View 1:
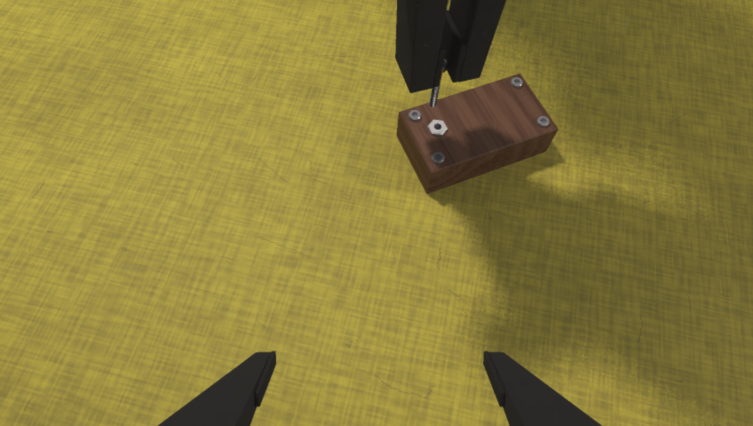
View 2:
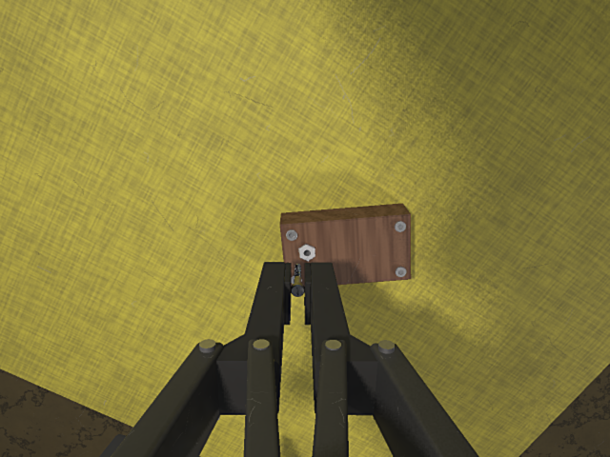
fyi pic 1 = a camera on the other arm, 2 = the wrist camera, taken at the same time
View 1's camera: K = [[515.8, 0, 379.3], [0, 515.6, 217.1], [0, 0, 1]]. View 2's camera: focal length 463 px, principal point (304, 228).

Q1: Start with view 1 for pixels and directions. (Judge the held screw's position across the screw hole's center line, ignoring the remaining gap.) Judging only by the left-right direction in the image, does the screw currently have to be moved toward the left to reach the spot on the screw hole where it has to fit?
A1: No

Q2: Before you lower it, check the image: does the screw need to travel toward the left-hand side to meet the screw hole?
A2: No

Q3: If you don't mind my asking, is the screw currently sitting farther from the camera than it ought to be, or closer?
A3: closer

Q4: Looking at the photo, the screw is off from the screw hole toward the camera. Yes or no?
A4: Yes

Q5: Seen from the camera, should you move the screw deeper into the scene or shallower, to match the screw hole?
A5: Deeper
